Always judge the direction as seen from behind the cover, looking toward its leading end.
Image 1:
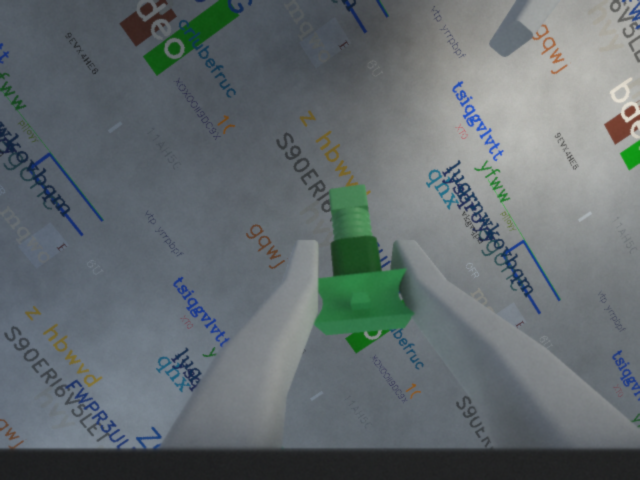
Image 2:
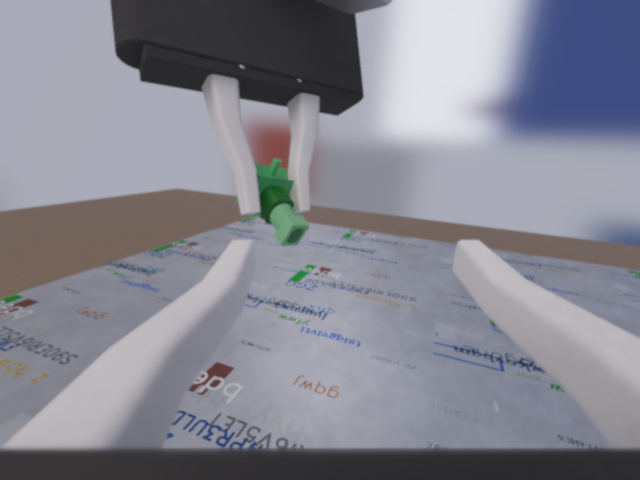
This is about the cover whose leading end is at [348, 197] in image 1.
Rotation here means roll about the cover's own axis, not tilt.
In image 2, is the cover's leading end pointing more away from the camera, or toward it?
toward

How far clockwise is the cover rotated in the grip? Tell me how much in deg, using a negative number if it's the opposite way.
-9
